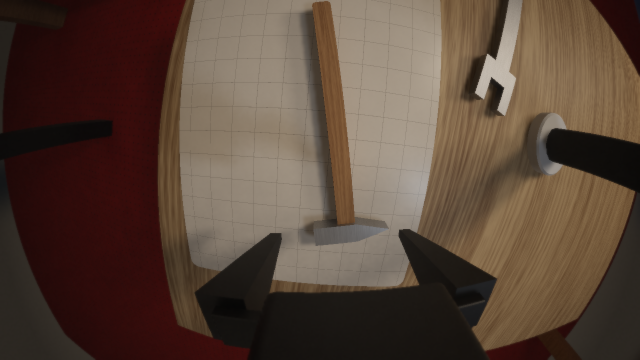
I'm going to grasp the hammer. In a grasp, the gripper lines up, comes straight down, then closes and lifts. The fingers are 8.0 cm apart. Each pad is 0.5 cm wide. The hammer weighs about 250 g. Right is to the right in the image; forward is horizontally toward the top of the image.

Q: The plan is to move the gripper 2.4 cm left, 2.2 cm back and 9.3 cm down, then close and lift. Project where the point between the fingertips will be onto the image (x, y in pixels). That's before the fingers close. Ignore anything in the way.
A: (312, 213)

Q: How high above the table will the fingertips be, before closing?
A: 0.9 cm

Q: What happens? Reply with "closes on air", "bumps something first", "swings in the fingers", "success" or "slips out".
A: bumps something first

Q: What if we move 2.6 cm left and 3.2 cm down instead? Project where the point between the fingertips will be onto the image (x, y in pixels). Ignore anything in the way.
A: (305, 216)

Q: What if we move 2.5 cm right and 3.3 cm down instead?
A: (369, 216)

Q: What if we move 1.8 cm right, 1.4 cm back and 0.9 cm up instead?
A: (368, 259)

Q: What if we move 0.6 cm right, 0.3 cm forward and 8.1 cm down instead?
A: (341, 194)

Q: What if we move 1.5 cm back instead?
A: (340, 254)

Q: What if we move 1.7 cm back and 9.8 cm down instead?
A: (334, 206)

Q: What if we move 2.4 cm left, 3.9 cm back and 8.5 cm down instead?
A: (311, 230)

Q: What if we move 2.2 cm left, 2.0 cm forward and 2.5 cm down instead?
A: (310, 195)
